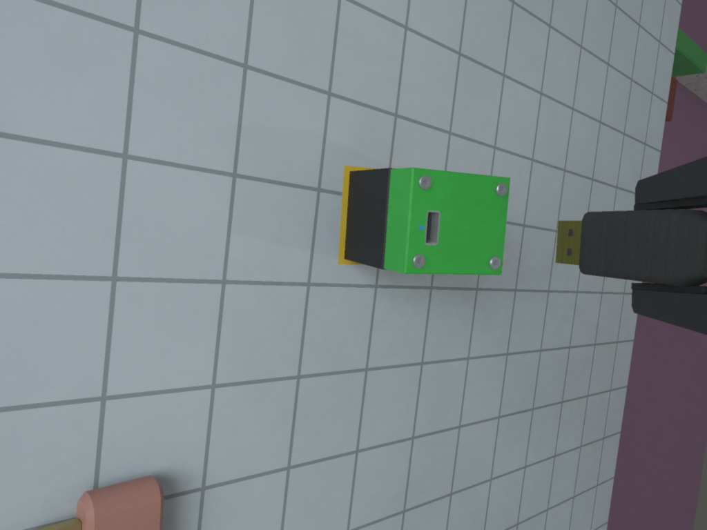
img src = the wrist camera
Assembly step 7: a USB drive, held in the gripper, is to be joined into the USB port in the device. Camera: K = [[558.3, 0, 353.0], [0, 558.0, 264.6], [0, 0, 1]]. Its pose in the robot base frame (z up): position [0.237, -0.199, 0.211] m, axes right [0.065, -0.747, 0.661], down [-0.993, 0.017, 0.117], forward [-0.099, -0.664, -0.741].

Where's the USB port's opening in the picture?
(432, 227)
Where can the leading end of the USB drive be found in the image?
(562, 242)
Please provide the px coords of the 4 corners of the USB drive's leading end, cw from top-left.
(557, 220), (570, 221), (567, 263), (554, 262)
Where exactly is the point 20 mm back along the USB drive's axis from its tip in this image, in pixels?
(616, 244)
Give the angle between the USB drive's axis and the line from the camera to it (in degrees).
39
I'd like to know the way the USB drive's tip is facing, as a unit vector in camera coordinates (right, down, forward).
[-0.31, -0.07, 0.95]
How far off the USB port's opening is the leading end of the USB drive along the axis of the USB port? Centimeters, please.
7.34 cm
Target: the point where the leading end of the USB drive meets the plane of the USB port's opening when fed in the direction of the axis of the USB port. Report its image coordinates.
(426, 227)
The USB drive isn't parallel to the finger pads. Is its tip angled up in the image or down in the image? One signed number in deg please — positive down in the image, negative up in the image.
-3
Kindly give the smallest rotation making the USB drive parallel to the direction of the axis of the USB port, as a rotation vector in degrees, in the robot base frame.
[6, -2, 1]
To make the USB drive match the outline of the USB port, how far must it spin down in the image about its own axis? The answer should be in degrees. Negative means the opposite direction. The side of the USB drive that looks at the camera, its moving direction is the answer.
0
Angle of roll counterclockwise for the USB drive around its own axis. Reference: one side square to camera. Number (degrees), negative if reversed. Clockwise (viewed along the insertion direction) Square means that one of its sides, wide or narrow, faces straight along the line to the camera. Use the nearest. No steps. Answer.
0
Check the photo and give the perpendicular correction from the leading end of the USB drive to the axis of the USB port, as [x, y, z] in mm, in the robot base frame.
[0.0, -2.6, 0.8]
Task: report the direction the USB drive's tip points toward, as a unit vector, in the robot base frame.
[-0.04, -0.39, -0.92]
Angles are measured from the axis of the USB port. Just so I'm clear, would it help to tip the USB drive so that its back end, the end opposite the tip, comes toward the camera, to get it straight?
No
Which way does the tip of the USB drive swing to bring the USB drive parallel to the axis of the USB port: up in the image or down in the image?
up
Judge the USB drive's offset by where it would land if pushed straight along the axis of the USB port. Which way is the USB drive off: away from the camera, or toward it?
toward
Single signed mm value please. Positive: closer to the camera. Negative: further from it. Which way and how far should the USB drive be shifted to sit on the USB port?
-2.7
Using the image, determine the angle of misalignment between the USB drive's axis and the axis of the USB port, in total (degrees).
6
